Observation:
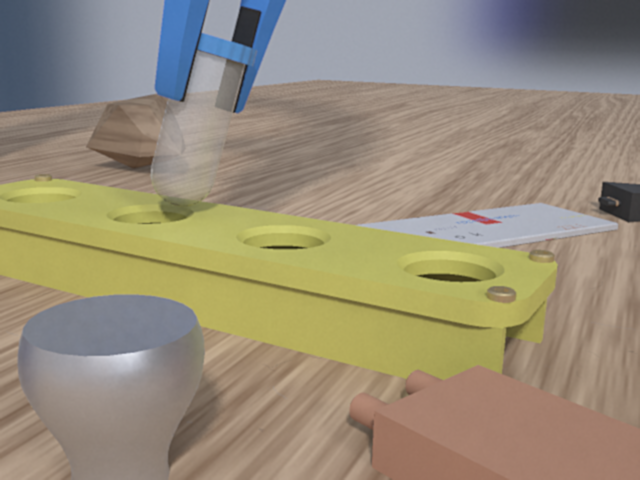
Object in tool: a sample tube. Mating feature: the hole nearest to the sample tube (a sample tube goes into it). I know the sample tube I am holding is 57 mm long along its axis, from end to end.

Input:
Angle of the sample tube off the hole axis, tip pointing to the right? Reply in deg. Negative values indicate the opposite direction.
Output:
-15
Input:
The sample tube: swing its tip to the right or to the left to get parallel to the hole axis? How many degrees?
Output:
15° right
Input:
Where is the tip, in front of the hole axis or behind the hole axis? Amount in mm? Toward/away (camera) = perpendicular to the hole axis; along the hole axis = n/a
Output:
0.9 mm behind
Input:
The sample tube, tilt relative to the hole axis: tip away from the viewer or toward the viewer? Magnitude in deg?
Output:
1° toward
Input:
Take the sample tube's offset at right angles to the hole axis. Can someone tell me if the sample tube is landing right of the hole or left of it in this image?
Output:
It's landing right of it.
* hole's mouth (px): (150, 213)
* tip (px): (175, 204)
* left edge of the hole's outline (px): (112, 214)
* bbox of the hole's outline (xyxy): [112, 205, 187, 222]
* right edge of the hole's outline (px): (187, 212)
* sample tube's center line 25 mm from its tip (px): (193, 133)
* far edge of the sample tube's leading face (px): (175, 203)
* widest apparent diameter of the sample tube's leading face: 13 px
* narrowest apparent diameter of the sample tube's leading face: 2 px
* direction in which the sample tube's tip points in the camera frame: [-0.28, 0.94, 0.19]
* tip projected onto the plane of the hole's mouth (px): (175, 212)
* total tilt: 15°
